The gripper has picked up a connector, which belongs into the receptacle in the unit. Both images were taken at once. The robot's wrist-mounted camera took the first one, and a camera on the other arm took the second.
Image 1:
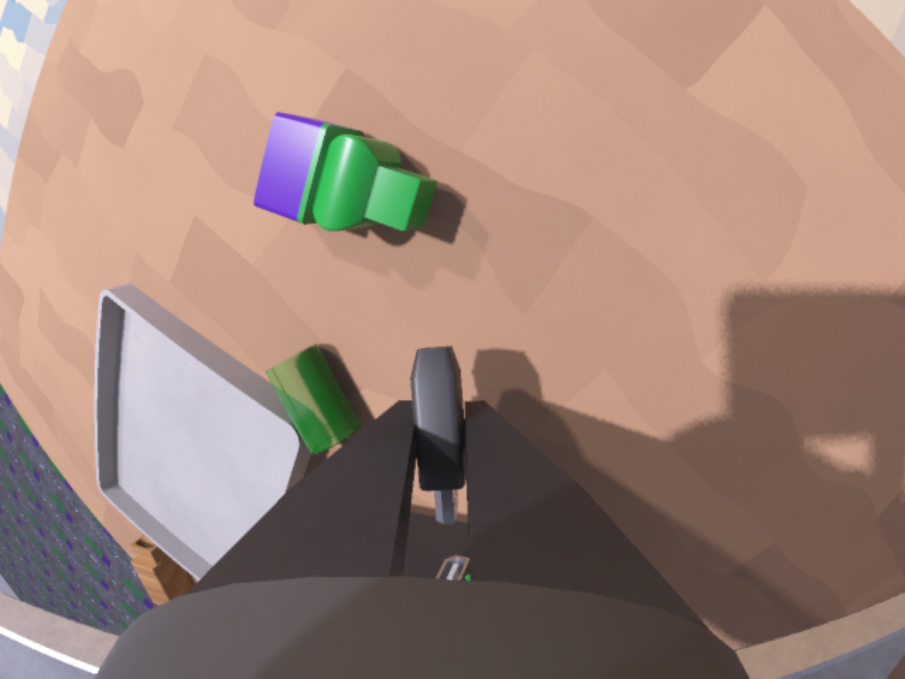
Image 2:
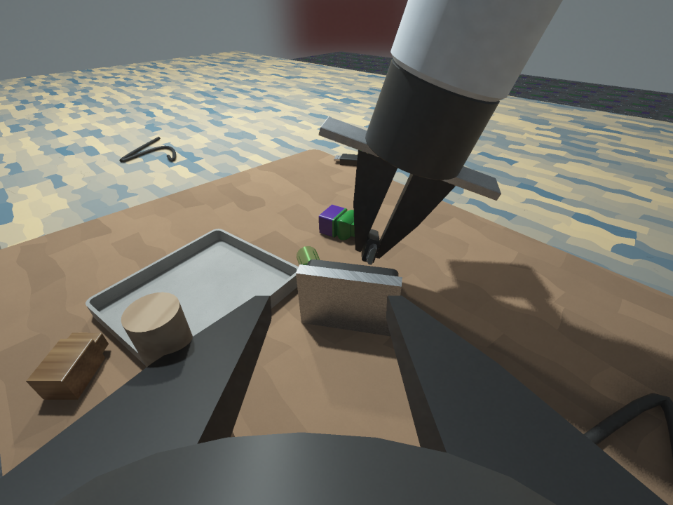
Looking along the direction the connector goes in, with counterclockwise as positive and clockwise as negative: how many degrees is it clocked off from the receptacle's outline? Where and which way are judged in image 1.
14°
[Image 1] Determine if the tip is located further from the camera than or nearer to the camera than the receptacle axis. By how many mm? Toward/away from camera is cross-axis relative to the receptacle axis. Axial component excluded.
3.2 mm nearer
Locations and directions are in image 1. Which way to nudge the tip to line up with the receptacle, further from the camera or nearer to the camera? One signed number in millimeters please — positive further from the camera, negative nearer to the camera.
3.2
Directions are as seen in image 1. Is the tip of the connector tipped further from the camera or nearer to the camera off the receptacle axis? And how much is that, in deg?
16° nearer
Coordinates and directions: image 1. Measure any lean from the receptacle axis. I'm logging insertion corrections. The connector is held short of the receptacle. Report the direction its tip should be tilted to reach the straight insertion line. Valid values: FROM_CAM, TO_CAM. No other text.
FROM_CAM
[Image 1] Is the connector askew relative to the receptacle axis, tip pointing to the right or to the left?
right
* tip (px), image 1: [447, 513]
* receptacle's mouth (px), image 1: [450, 574]
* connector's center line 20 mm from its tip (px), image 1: [441, 434]
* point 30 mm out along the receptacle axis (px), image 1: [450, 485]
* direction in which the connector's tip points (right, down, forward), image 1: [0.07, 1.00, 0.01]
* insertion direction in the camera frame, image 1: [0.00, 0.96, 0.29]
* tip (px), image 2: [371, 256]
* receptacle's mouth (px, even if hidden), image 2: [366, 280]
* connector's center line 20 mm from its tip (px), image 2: [370, 246]
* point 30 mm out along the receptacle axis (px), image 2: [371, 254]
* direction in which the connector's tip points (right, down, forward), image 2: [-0.05, 0.39, -0.92]
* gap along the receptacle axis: 23.6 mm
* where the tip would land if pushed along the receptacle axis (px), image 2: [367, 276]
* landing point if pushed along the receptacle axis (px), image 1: [448, 582]
